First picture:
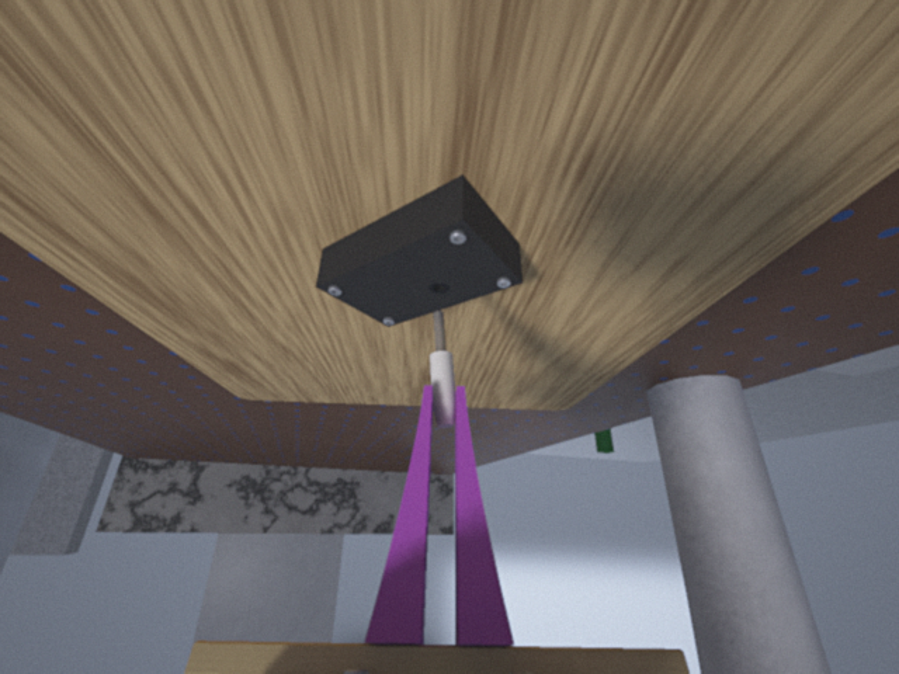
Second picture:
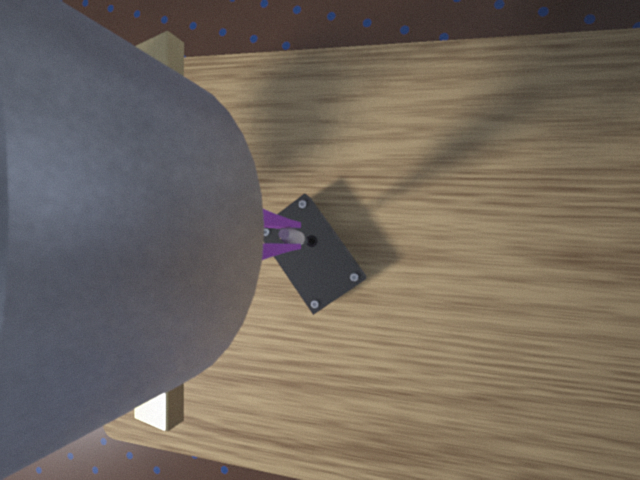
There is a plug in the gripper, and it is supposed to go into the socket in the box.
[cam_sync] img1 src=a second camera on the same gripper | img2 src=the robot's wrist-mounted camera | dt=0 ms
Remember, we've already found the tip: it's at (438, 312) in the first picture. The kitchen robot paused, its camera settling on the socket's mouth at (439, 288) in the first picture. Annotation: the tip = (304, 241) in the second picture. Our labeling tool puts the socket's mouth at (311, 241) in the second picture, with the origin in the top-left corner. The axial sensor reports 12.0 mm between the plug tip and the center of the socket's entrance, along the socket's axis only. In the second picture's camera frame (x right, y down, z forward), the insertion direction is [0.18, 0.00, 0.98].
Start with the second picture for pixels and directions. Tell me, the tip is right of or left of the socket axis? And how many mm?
left, 2.0 mm
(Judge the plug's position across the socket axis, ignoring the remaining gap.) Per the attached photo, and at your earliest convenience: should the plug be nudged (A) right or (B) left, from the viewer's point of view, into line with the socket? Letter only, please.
A
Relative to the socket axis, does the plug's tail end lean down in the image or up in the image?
up
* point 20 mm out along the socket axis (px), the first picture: (438, 333)
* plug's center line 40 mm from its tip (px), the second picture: (286, 234)
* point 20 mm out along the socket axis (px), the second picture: (305, 241)
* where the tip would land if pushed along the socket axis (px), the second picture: (308, 241)
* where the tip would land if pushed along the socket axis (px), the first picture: (439, 285)
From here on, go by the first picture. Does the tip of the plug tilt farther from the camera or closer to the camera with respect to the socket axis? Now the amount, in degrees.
0°
